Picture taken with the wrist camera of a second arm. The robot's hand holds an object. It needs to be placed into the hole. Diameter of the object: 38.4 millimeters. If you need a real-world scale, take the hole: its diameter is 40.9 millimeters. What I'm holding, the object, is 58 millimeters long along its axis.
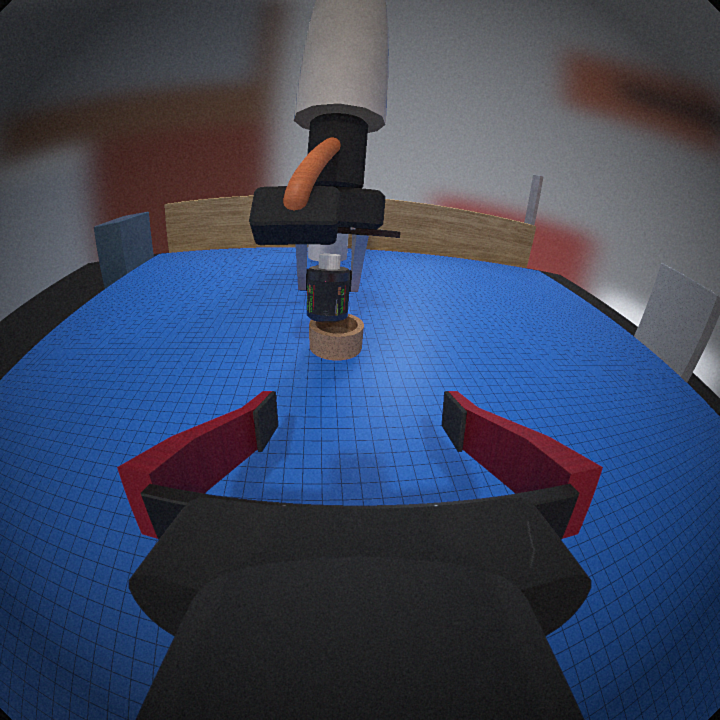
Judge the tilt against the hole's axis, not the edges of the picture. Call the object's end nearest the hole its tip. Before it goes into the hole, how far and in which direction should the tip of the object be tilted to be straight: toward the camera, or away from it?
9° away from the camera
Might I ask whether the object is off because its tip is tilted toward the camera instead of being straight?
Yes
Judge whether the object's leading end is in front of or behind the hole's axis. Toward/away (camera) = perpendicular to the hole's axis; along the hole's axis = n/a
in front
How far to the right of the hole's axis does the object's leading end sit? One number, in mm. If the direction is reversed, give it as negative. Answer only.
-9.3
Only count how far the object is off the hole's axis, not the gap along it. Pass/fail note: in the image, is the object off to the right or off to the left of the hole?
Off to the left
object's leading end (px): (327, 316)
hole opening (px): (336, 323)
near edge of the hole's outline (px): (336, 333)
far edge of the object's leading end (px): (327, 311)
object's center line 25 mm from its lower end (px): (328, 290)
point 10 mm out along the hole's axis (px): (337, 314)
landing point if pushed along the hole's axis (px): (326, 325)
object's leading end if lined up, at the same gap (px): (337, 314)
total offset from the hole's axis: 10.9 mm
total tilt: 9 deg
